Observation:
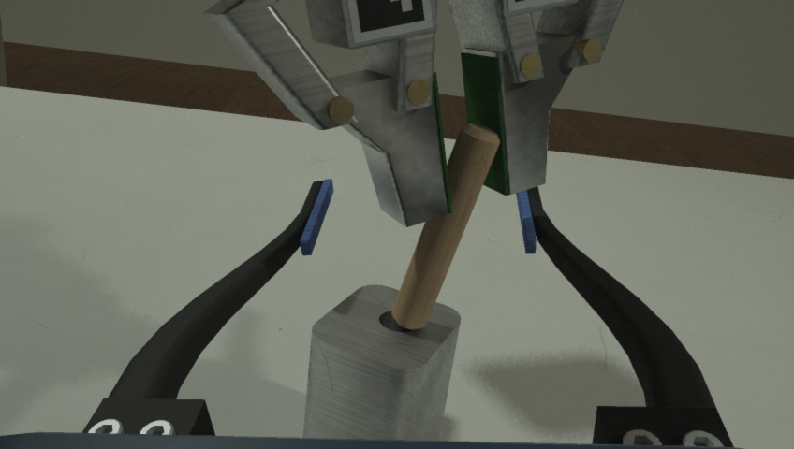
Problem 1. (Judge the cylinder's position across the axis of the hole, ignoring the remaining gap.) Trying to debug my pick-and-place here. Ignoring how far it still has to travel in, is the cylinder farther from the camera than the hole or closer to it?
Closer

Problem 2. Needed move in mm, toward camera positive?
-1.0 mm

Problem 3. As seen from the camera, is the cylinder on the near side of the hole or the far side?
near

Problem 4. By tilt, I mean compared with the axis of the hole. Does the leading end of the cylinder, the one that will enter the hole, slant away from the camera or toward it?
away

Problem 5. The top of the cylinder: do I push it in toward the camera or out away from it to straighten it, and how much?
Out away from the camera, 2 degrees

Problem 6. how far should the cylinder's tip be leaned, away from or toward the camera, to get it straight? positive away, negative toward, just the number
-2°

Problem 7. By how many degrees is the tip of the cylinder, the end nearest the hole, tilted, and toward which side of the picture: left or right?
11° to the left

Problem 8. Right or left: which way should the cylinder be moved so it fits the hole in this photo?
left

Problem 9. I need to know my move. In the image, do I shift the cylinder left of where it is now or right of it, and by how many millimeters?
Left of it, 1.8 mm

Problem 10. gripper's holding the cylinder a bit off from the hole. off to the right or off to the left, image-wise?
to the right
